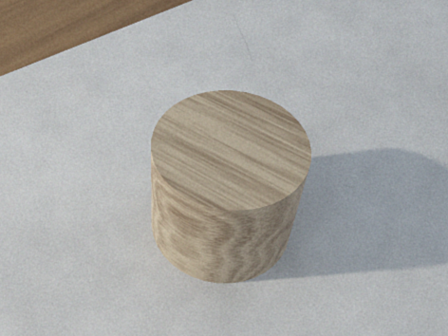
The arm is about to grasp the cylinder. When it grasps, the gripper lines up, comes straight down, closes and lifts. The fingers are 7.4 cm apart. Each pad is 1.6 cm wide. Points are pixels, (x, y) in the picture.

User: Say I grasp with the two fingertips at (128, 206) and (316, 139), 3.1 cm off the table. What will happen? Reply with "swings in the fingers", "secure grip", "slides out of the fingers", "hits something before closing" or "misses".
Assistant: secure grip
